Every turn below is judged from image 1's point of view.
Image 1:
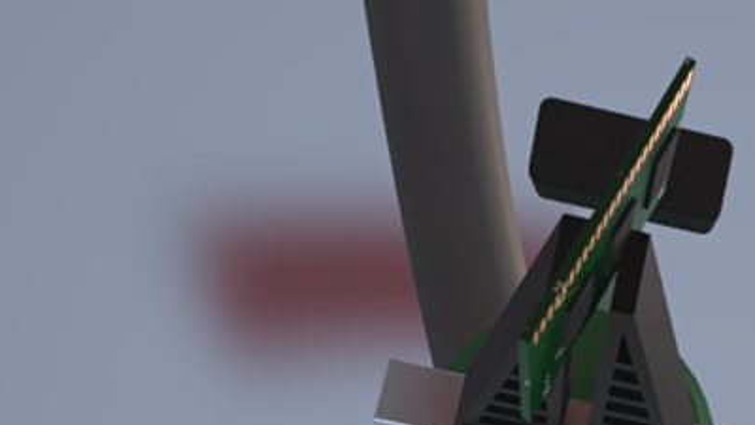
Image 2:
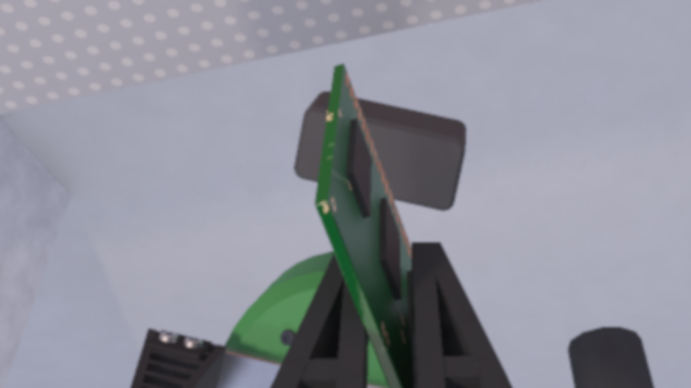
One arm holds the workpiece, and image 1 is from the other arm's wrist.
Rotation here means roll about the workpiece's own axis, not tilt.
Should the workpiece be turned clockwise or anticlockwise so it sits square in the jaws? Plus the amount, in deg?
17° anticlockwise
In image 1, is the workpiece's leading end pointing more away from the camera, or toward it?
toward
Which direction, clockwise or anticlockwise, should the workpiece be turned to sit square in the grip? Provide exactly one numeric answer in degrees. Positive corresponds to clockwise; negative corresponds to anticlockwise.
-17
